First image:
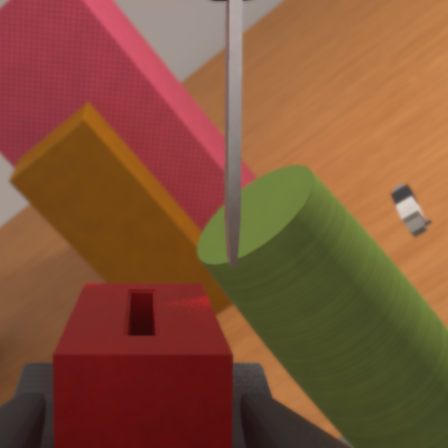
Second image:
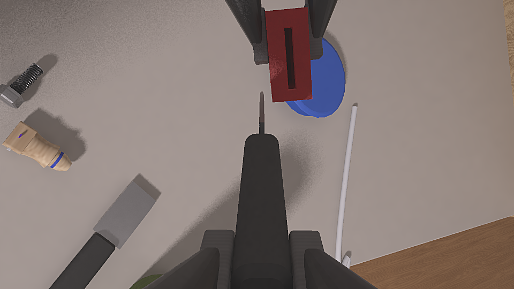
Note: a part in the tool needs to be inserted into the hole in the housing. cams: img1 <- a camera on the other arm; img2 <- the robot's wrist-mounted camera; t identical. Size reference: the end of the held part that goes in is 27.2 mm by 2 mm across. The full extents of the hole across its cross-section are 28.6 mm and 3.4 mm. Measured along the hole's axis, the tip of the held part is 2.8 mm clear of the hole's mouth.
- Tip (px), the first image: [231, 261]
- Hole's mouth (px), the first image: [141, 309]
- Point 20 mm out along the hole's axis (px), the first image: [141, 165]
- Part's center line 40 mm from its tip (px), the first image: [232, 33]
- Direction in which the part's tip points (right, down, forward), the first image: [0.00, 1.00, 0.03]
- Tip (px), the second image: [261, 117]
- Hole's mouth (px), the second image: [290, 59]
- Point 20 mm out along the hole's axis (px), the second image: [292, 63]
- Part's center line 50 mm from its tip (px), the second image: [261, 158]
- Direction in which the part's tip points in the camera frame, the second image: [0.01, -0.36, 0.93]
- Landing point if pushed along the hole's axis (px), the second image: [261, 116]
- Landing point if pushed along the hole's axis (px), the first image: [231, 276]

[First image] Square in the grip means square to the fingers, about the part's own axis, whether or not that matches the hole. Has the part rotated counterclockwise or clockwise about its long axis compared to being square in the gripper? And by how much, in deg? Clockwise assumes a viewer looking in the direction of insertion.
0°

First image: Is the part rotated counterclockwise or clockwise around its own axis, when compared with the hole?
Clockwise

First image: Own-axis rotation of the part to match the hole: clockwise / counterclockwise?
Counterclockwise

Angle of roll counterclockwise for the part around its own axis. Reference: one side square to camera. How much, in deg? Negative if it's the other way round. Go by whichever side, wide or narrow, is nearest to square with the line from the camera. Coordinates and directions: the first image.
2

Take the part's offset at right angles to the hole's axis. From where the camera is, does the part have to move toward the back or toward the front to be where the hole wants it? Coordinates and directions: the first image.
front

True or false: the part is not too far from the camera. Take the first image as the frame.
False

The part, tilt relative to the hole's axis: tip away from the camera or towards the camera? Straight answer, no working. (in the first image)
Towards

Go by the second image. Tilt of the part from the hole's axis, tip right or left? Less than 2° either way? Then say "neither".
neither

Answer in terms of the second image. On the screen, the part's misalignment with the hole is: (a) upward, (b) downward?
(b) downward
